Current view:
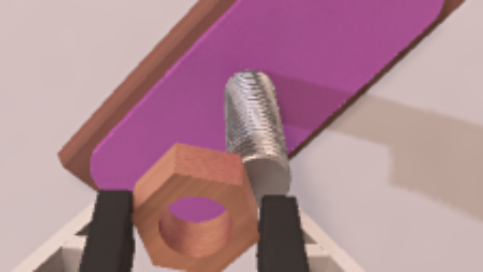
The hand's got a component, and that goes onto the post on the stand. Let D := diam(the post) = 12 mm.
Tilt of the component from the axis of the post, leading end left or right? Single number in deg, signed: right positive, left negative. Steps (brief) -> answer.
Leading end at (197, 194)
10 mm back along its center line: (196, 226)
If it were straight, that would be at (195, 226)
The difference has a component of 0.1 px right
At about 6.04 px/mm, that's 0.1 / 6.04 = 0.0 mm
Its back end leans asin(0.0 / 10) = 0° that way
Answer: 0
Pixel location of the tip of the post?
(259, 183)
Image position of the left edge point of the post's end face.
(227, 184)
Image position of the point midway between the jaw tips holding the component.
(196, 224)
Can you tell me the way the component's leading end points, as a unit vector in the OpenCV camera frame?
[-0.01, -0.50, 0.86]
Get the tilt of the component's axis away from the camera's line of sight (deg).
33 degrees
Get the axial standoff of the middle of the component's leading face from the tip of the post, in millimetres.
2.4 mm
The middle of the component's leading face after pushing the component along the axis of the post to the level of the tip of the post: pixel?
(197, 187)
